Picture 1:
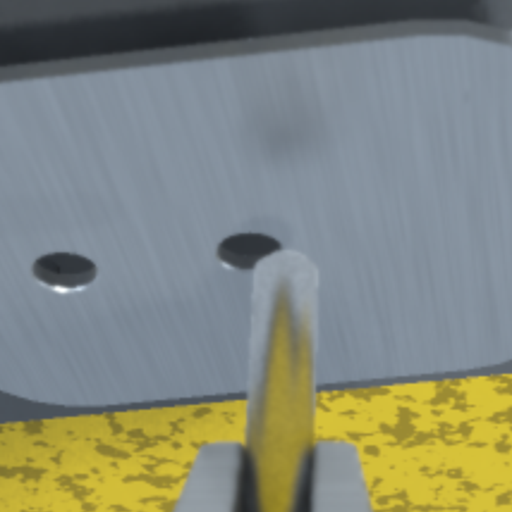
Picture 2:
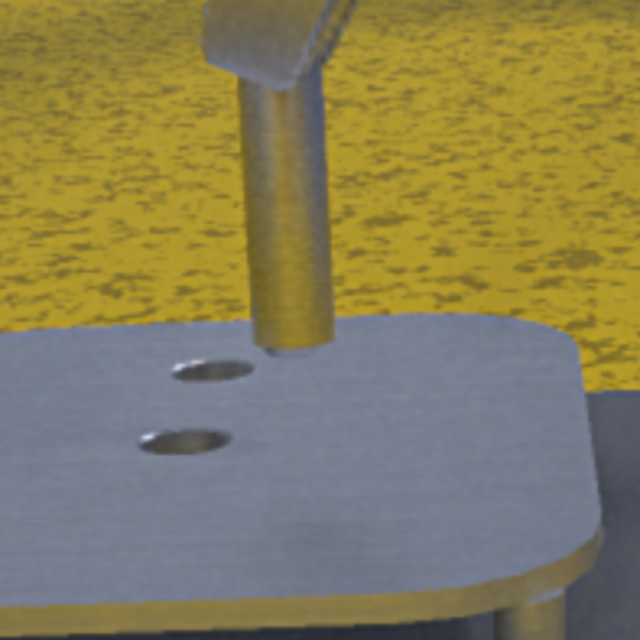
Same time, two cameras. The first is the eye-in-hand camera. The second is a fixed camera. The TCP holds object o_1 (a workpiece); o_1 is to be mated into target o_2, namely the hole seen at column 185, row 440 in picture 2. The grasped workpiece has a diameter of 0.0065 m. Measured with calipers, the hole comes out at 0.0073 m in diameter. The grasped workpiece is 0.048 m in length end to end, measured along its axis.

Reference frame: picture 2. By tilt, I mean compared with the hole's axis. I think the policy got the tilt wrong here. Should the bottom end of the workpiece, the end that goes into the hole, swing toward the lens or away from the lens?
away
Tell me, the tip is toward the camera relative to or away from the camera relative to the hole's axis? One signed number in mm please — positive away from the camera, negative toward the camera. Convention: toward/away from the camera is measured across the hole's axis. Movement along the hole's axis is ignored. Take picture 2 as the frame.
-6.8
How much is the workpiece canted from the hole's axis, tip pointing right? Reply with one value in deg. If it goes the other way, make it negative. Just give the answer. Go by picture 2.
-1
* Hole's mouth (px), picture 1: (249, 253)
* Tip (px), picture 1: (286, 263)
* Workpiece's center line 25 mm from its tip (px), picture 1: (278, 492)
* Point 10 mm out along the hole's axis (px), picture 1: (248, 330)
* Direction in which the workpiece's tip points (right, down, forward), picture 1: [-0.01, -0.72, 0.70]
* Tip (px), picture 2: (295, 351)
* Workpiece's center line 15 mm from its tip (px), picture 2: (284, 158)
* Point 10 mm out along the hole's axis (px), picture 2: (175, 320)
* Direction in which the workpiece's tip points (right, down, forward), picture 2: [0.04, 0.96, 0.28]
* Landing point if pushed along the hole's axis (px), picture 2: (301, 457)
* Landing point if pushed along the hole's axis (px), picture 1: (286, 195)
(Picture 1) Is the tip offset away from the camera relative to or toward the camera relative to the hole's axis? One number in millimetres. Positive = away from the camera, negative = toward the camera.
-10.7
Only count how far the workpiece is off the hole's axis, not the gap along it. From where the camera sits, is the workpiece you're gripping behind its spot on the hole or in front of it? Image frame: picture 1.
In front
